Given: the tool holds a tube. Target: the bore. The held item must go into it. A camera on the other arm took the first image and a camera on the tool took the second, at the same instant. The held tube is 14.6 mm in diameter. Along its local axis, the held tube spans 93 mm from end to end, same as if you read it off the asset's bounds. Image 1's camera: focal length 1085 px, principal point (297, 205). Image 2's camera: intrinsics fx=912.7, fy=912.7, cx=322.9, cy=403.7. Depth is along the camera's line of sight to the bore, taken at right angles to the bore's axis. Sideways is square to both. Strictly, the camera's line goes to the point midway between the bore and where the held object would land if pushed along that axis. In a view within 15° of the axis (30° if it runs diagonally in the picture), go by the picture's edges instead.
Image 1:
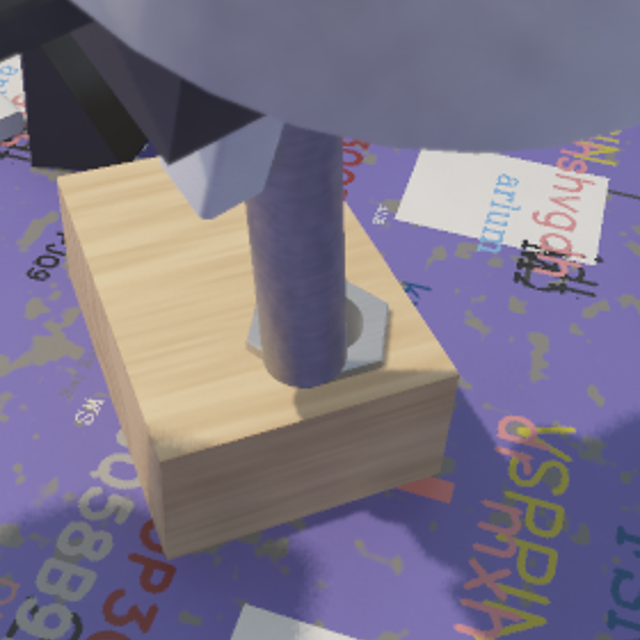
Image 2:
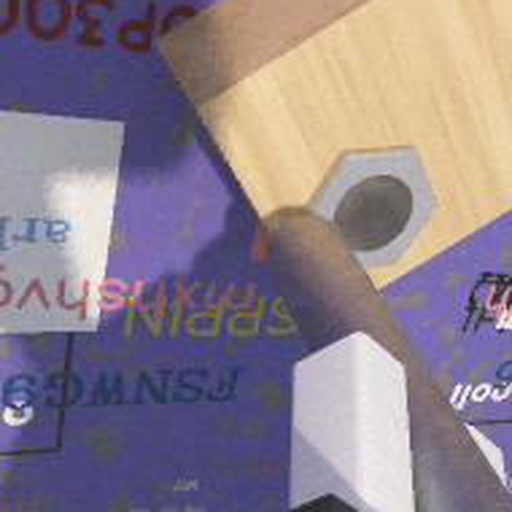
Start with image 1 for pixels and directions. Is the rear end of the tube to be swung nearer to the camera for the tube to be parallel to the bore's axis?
No

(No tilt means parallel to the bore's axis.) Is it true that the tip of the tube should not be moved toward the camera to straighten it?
No

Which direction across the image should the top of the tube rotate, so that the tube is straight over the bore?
Right

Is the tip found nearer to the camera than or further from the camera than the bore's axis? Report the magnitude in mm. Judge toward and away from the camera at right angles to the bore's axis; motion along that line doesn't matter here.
Nearer, 18 mm

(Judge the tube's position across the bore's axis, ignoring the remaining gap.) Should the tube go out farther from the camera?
Yes
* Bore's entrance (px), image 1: (319, 320)
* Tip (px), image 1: (304, 353)
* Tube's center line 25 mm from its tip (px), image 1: (298, 253)
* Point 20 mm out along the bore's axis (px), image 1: (325, 242)
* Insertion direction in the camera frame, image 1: [-0.04, 0.77, 0.64]
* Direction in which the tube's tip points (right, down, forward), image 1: [0.05, 0.71, 0.70]
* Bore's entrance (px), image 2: (373, 214)
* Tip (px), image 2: (304, 251)
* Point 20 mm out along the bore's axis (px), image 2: (417, 270)
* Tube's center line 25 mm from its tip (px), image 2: (346, 326)
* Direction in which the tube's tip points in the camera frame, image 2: [-0.28, -0.60, 0.75]
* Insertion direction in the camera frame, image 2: [-0.36, -0.65, 0.67]
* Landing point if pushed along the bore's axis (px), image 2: (284, 221)
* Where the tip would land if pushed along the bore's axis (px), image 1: (302, 394)

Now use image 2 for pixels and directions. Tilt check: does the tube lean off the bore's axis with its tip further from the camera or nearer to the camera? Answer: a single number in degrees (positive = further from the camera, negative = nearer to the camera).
7
